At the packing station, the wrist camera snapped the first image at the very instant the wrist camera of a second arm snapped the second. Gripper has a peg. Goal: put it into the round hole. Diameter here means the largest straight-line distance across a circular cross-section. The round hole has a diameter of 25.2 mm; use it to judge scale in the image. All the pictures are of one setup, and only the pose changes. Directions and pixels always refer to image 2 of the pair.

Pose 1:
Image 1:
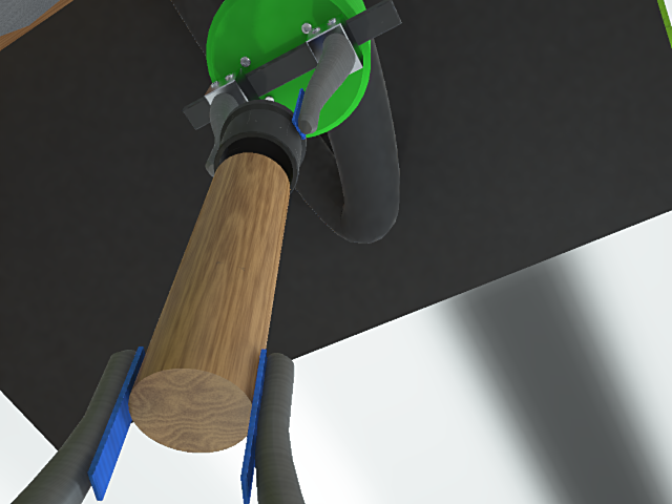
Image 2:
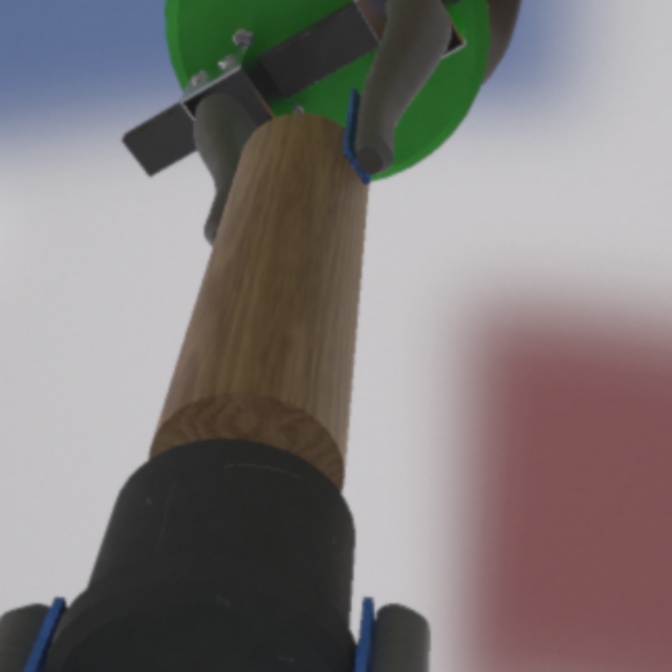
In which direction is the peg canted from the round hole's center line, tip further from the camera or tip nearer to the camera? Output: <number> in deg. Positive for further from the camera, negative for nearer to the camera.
0.0
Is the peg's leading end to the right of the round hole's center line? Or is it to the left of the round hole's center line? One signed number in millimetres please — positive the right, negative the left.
0.0
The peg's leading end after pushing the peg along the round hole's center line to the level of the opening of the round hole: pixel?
[235, 533]
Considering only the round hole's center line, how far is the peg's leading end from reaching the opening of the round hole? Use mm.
11.7 mm

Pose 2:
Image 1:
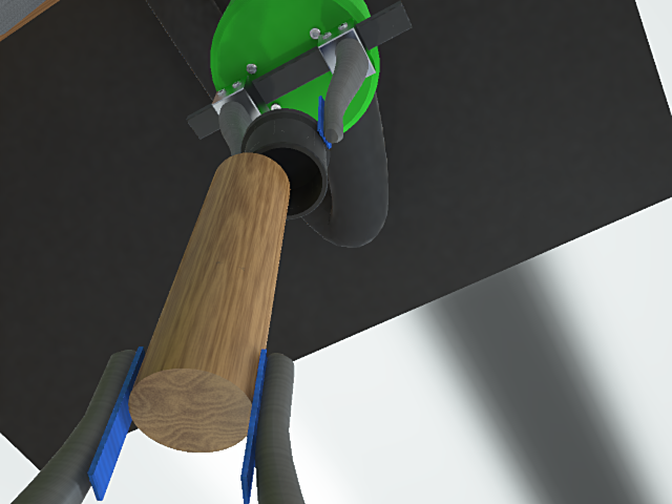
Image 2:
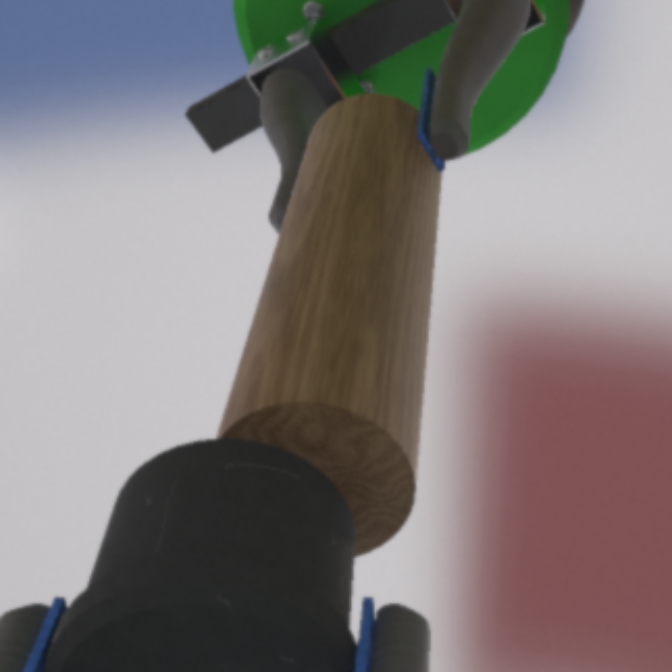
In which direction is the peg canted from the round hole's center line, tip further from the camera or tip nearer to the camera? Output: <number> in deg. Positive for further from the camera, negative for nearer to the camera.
2.0
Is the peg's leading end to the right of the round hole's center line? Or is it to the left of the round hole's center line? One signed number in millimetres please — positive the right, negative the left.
8.1
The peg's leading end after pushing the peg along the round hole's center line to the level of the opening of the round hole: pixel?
[310, 500]
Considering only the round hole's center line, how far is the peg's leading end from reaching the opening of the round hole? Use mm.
2.7 mm
